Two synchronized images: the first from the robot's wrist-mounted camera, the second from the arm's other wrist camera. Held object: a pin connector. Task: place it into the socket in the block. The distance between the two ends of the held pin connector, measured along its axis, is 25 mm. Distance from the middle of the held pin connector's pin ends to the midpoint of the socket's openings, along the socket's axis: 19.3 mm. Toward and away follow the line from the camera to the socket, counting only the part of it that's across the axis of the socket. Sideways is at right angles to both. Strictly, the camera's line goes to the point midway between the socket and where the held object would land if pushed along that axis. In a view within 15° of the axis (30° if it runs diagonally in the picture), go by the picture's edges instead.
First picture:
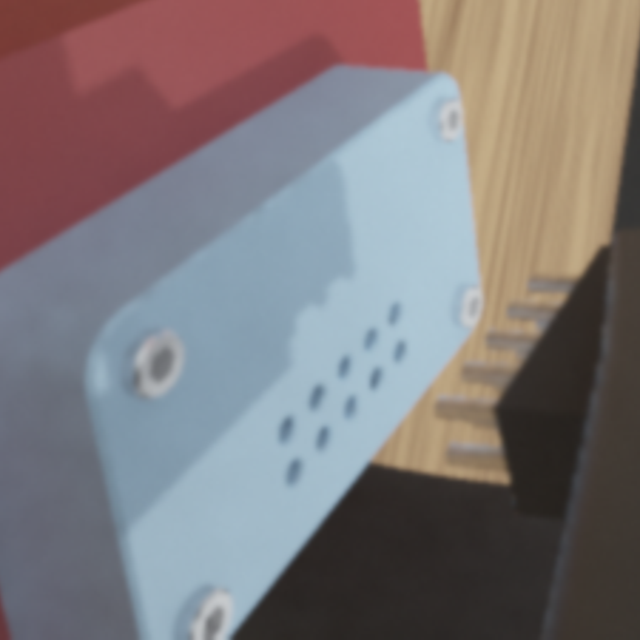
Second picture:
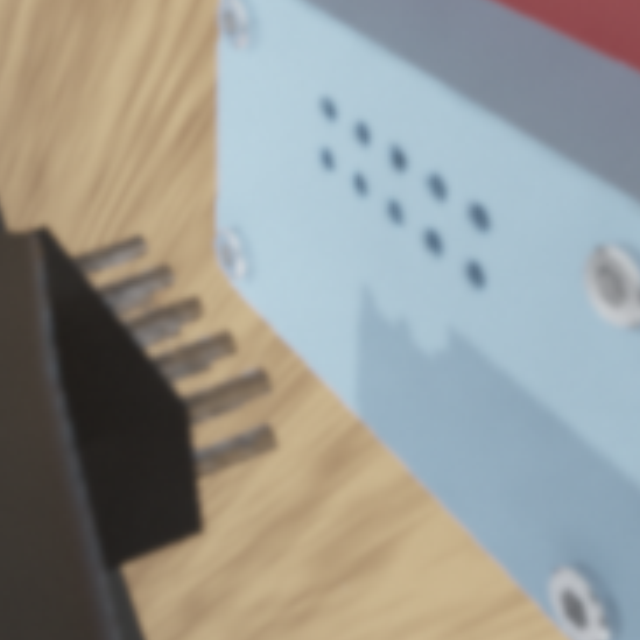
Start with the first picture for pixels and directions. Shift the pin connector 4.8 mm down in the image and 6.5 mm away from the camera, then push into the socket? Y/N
No. Swing the pin connector's rear end 5° down in the image and 4° away from the camera, pivoting on its leading end. Then make that move, and push it straight in.
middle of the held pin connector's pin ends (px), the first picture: (494, 361)
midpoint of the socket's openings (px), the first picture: (348, 387)
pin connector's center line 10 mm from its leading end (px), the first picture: (585, 367)
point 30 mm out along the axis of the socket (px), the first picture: (605, 433)
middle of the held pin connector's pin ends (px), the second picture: (202, 332)
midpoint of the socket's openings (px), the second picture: (394, 186)
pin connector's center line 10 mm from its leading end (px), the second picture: (89, 373)
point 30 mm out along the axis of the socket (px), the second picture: (68, 264)
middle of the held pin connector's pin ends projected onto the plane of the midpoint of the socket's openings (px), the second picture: (404, 279)
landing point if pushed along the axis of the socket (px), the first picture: (329, 335)
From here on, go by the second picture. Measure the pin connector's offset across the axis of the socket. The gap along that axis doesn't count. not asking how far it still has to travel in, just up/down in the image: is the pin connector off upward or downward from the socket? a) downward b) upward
a
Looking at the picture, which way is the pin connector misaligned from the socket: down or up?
Down
